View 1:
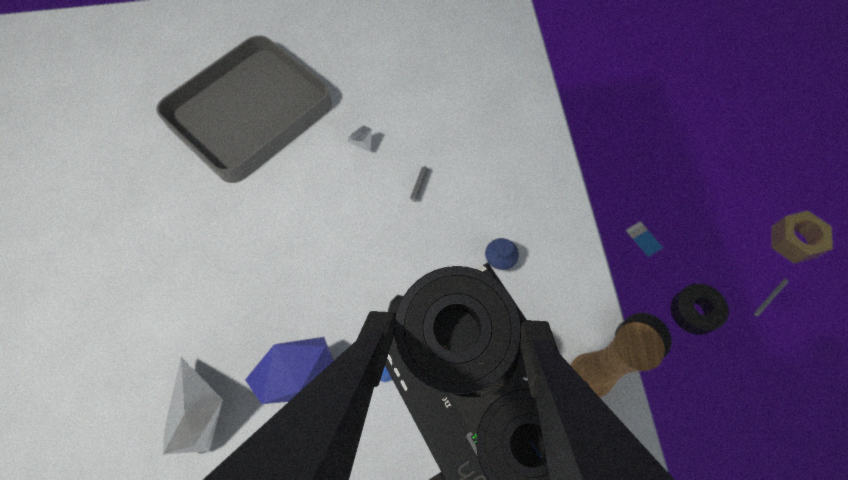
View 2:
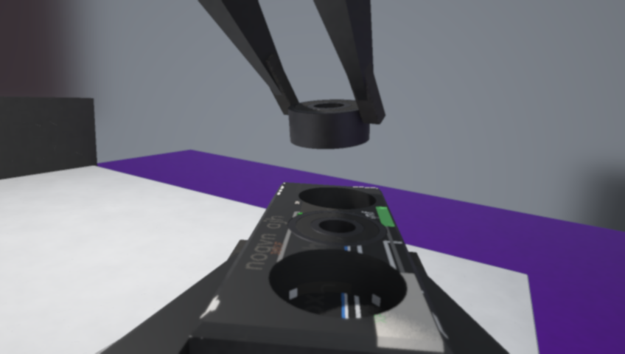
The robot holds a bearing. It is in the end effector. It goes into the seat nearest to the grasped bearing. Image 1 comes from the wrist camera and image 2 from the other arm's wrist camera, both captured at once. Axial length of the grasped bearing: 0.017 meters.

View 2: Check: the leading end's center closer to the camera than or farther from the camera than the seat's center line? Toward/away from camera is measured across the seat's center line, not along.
farther
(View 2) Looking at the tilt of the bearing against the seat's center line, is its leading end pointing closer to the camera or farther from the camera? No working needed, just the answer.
farther
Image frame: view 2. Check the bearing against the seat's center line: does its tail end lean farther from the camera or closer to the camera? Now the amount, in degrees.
8° closer
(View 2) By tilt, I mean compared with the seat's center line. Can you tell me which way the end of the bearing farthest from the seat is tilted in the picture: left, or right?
Left
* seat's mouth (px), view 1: (469, 345)
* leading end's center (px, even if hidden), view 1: (456, 332)
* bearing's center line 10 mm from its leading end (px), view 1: (457, 329)
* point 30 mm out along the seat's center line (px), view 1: (472, 327)
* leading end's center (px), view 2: (329, 138)
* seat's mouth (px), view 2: (337, 197)
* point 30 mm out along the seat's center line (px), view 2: (340, 140)
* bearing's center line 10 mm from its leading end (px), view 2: (329, 118)
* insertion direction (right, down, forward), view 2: [-0.05, 0.97, 0.23]
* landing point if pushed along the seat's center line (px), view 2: (326, 195)
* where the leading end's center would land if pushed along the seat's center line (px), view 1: (456, 350)
